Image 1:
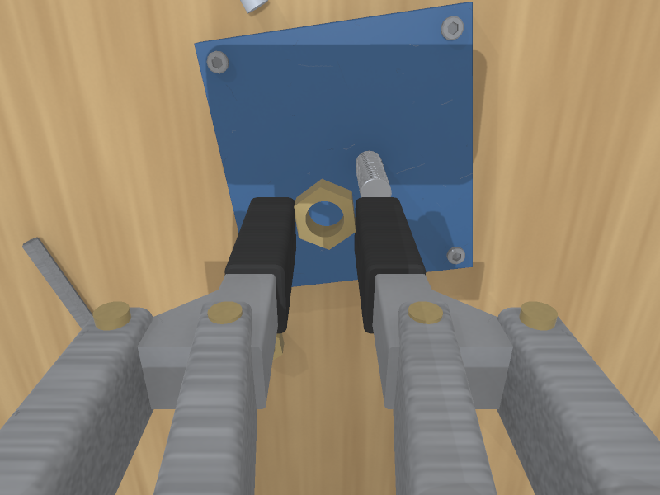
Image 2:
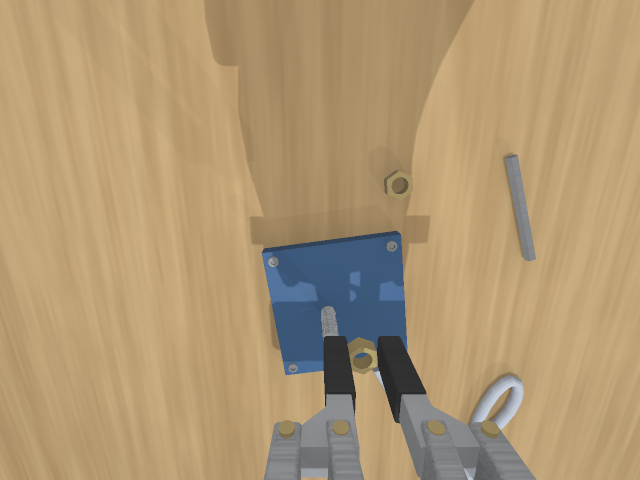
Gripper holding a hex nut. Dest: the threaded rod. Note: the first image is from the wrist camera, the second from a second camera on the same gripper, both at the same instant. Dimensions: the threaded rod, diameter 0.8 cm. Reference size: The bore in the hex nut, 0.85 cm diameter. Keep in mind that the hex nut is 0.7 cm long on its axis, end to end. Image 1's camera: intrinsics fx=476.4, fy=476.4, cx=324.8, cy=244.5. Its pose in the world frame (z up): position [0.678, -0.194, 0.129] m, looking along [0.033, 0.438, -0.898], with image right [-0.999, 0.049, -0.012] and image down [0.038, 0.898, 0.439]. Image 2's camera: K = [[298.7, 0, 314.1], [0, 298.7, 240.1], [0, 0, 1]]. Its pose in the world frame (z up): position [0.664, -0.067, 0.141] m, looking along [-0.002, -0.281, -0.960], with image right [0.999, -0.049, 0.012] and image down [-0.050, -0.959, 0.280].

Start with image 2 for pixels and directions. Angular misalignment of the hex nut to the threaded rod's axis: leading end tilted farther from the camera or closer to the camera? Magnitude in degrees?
closer, 2 degrees
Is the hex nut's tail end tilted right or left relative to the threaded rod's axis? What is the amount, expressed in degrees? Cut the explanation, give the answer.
right, 2 degrees
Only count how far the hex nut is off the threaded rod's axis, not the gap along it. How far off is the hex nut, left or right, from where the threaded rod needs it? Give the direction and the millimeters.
12.2 mm right
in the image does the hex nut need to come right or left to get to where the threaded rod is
left
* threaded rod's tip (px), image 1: [375, 193]
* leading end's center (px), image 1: [326, 209]
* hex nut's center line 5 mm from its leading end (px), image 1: [325, 216]
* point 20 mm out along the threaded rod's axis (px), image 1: [383, 225]
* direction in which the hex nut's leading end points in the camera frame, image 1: [0.05, -0.41, 0.91]
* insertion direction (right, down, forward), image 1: [0.01, -0.44, 0.90]
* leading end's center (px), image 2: [359, 350]
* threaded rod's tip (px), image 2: [331, 339]
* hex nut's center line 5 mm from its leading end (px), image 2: [361, 357]
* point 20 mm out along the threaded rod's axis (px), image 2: [334, 368]
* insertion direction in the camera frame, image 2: [-0.01, -0.28, 0.96]
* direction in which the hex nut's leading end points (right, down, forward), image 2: [-0.05, -0.31, 0.95]
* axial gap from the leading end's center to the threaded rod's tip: 0.0089 m
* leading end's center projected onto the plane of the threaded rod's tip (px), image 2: [356, 338]
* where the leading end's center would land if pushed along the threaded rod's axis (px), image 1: [326, 195]
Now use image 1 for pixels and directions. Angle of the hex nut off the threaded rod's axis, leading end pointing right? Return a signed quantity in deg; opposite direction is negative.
2
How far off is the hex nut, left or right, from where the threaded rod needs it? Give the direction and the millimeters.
12.2 mm left
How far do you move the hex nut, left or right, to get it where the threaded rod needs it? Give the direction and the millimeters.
12.2 mm right
